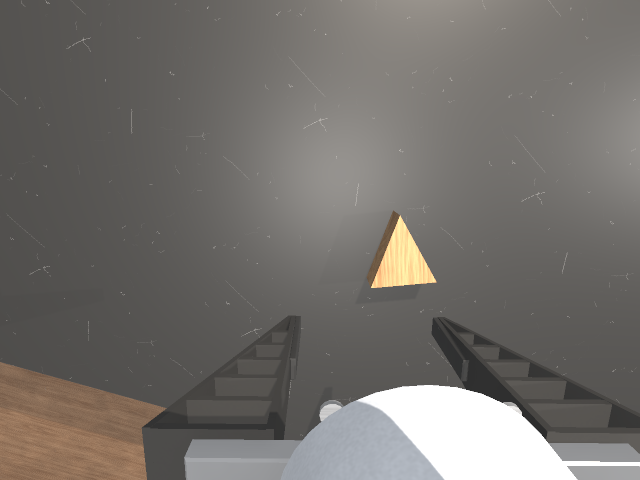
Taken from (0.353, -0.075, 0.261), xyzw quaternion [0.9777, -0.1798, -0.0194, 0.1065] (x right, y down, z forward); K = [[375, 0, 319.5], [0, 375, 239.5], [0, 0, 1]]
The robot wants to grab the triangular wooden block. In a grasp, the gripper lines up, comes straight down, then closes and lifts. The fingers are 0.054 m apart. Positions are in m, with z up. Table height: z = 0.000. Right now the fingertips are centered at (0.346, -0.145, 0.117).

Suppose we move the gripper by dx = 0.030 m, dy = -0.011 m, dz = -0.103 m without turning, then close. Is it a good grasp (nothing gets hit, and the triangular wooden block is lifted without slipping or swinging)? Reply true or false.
true

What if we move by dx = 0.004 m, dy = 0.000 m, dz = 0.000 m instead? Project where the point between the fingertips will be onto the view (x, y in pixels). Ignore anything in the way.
(375, 321)

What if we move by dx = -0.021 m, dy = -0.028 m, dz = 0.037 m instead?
(349, 467)

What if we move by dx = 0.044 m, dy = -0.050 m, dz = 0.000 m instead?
(500, 391)

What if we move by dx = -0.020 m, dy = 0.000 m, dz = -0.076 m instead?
(320, 282)
